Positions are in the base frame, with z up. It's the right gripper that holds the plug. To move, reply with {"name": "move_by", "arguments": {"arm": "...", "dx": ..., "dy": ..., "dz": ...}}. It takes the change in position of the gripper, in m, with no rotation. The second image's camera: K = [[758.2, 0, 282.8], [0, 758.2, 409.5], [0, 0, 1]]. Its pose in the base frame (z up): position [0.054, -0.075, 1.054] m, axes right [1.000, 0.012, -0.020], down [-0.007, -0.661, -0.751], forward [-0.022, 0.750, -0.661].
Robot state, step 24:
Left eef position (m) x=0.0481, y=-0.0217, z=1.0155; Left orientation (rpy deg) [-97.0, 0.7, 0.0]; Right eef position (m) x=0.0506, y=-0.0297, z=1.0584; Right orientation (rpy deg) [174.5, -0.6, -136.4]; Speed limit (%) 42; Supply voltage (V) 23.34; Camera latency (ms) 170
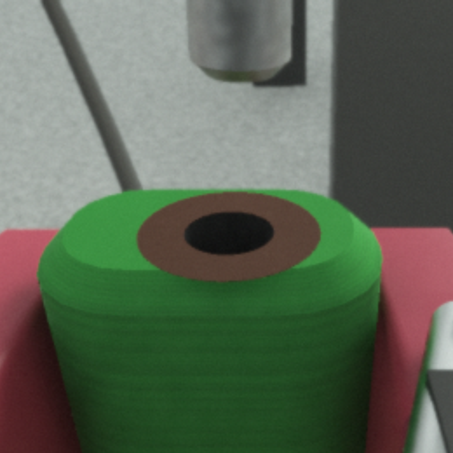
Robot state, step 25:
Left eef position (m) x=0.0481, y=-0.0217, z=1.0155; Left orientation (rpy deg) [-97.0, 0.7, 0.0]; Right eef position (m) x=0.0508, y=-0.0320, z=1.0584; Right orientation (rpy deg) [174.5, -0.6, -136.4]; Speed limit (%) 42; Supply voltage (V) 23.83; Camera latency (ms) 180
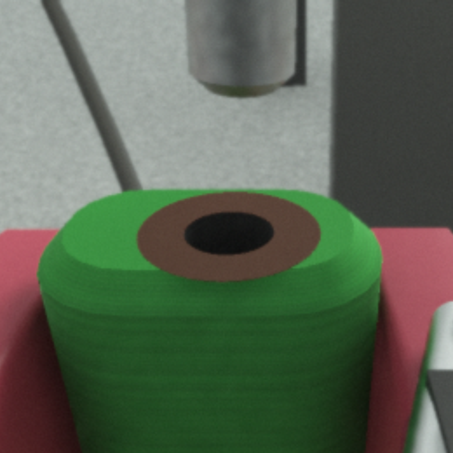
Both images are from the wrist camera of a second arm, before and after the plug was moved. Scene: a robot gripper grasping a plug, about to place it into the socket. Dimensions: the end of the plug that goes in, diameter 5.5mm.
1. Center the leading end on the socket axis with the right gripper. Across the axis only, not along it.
{"name": "move_by", "arguments": {"arm": "right", "dx": -0.0013, "dy": 0.0020, "dz": 0.0000}}

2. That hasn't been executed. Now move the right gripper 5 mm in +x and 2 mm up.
{"name": "move_by", "arguments": {"arm": "right", "dx": 0.0050, "dy": 0.0000, "dz": 0.0020}}
